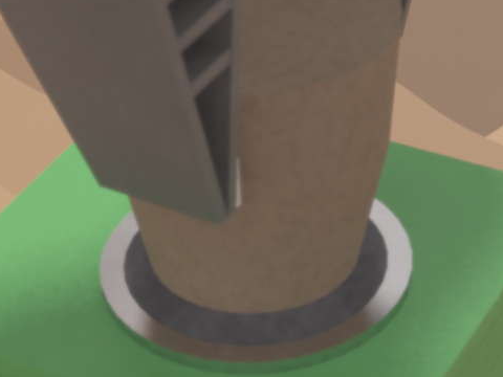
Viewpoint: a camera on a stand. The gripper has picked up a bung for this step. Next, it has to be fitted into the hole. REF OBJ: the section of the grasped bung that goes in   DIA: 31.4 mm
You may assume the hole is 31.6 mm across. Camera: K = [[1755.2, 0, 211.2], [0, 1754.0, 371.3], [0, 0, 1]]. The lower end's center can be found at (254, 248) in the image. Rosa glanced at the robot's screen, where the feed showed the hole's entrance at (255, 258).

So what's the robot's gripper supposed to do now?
It's lined up and straight, so push it straight in.
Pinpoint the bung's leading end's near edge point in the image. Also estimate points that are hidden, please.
(257, 313)
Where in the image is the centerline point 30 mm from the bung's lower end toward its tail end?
(246, 23)
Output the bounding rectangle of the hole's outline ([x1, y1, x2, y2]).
[124, 181, 387, 345]
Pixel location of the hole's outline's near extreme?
(260, 345)
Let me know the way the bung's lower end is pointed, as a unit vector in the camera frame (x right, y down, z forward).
[0.04, 0.76, 0.65]
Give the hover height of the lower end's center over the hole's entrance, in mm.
2 mm
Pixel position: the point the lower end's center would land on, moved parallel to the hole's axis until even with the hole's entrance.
(254, 258)
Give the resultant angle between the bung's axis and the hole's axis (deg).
2°
